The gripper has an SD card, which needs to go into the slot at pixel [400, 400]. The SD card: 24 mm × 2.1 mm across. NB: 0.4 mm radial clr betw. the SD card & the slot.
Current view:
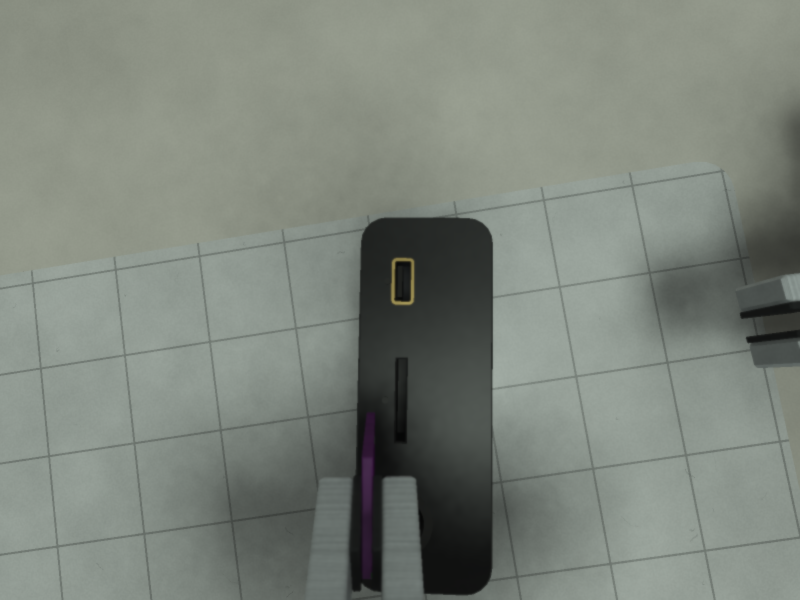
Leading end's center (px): (370, 457)
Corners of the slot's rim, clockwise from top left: (396, 358), (406, 359), (405, 442), (395, 441)
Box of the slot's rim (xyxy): [395, 358, 406, 442]
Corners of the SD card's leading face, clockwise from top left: (366, 412), (374, 412), (374, 501), (366, 502)
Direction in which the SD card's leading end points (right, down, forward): [-0.04, -0.02, 1.00]
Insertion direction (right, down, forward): [0.04, 0.07, 1.00]

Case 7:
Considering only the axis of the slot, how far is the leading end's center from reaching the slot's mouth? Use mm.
Can't tell exactly from nearly end-on: about 9 to 24 mm. A side view would settle it.
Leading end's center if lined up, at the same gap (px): (398, 409)
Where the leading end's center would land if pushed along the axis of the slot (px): (376, 442)
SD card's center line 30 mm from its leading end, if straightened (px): (354, 499)

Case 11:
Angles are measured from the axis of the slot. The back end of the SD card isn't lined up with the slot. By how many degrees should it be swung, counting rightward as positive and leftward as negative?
-4.8°

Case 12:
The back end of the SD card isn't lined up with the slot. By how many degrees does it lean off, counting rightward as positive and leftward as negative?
+4.8°

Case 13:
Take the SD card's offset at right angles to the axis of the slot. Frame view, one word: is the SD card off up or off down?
down

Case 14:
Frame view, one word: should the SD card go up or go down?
up

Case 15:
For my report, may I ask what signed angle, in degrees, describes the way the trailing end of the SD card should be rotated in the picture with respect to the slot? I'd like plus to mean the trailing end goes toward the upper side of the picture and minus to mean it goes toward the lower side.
+5.3°

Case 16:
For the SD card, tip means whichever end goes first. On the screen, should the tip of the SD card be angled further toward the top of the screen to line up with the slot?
No
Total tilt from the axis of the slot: 7.1°
